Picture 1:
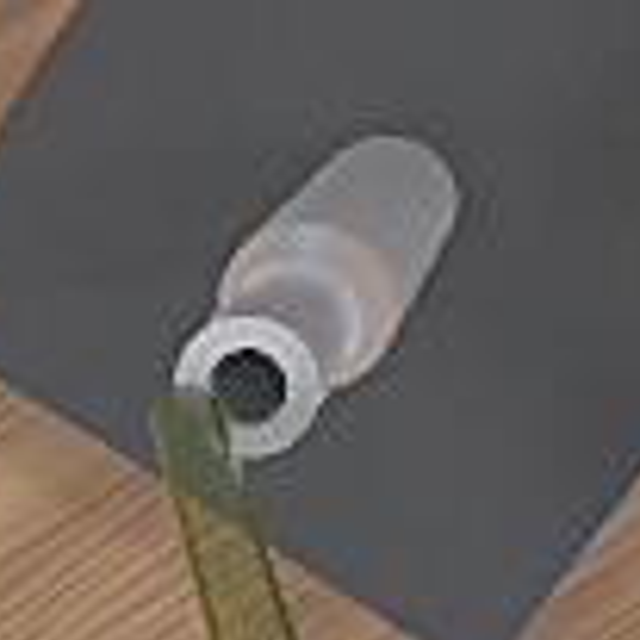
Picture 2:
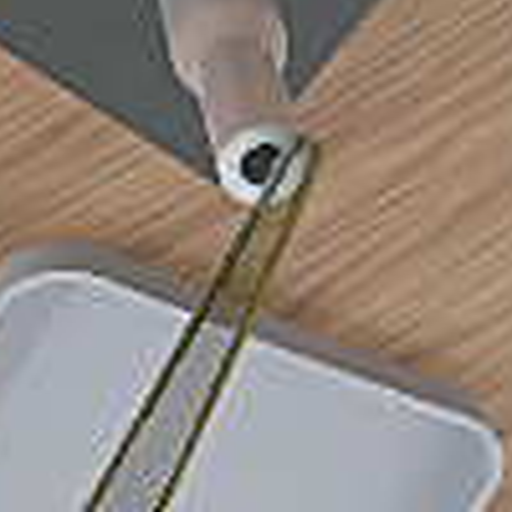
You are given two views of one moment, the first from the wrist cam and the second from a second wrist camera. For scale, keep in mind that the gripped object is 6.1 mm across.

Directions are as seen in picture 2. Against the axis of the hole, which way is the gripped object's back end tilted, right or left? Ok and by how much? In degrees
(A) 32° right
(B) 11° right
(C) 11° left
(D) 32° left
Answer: C

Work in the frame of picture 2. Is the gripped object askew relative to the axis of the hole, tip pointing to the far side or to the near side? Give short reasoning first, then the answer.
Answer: Tip at x=303, y=155
50 mm back along its center line: x=253, y=259
If it were straight, that would be at x=367, y=345
The difference has a component of 102.9 px to the near side
At about 7.08 px/mm, that's 102.9 / 7.08 = 14.5 mm
Its back end leans asin(14.5 / 50) = 17° that way, so its tip points to the far side
Answer: far side
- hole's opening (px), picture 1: x=247, y=387
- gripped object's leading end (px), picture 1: x=185, y=415
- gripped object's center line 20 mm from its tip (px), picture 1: x=215, y=517
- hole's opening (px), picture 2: x=263, y=165
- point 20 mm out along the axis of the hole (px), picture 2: x=284, y=234
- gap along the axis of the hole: 1.2 mm
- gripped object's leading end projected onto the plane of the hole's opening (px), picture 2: x=302, y=151
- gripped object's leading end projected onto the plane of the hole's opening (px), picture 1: x=187, y=412
